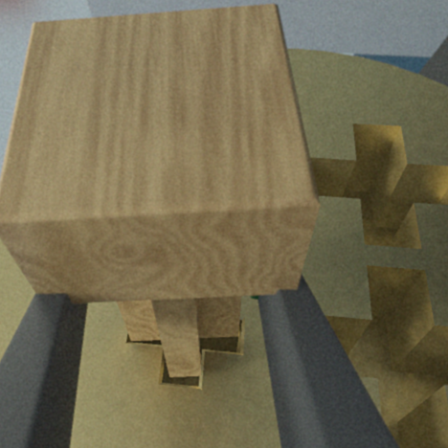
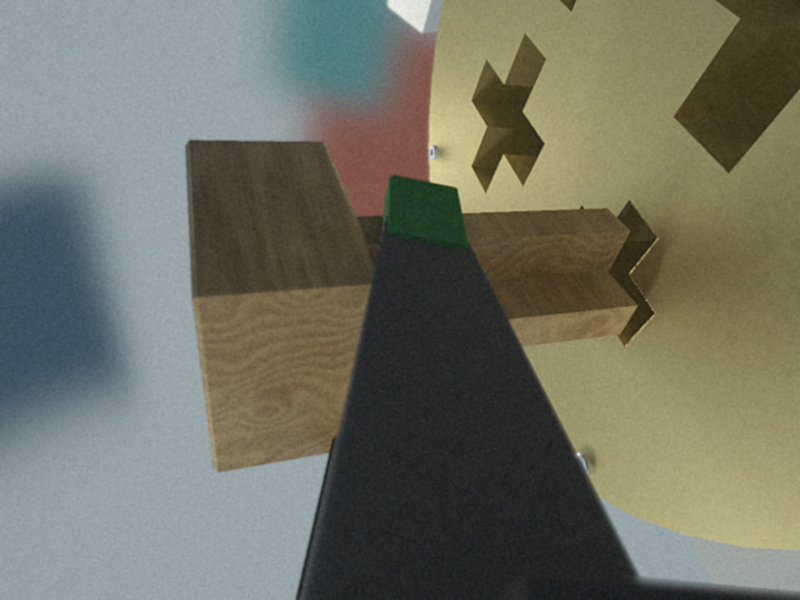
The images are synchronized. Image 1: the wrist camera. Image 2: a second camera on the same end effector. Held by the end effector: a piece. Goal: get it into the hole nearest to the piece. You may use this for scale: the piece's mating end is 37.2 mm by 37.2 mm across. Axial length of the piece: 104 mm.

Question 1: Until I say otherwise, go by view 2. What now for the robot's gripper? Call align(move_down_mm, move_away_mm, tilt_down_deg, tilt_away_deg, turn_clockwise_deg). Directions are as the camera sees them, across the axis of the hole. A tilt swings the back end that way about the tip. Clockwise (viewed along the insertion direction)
align(-0.2, -0.8, -2, -1, 8)
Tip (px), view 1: (184, 324)
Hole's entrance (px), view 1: (186, 329)
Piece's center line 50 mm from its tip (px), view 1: (173, 250)
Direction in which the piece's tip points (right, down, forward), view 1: [0.07, 0.53, 0.84]
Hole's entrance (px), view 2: (602, 273)
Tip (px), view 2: (590, 274)
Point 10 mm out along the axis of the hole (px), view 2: (573, 274)
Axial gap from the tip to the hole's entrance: 3.5 mm
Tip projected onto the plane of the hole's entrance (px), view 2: (600, 273)
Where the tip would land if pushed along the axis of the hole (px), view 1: (184, 328)
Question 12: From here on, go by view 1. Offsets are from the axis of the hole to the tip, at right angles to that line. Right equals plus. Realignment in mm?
0.7 mm
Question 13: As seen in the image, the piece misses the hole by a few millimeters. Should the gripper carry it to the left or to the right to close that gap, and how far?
To the right, 0.7 mm
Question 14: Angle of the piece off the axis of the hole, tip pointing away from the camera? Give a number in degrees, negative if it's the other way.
1
